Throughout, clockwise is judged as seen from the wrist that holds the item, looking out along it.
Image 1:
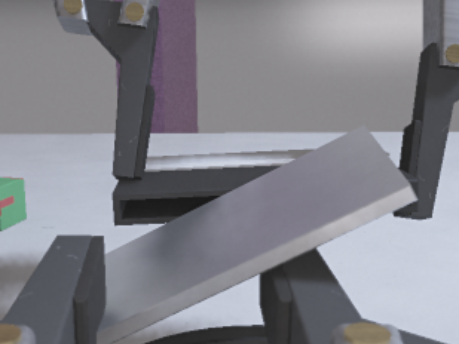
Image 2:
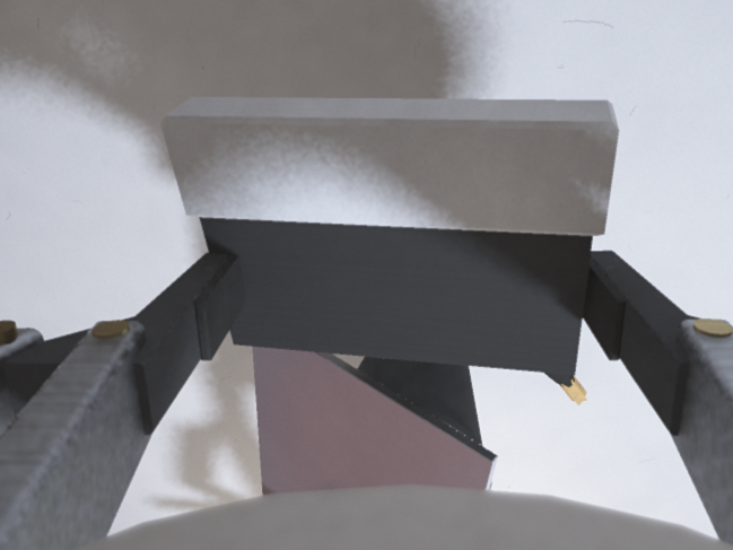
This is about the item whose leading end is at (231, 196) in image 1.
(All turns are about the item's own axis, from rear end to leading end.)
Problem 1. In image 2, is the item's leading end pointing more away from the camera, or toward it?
Toward
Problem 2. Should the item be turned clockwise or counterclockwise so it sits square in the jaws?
Clockwise
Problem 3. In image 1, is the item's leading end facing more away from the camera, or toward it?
Away
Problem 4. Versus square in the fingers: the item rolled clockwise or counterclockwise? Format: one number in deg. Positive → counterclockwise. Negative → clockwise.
28
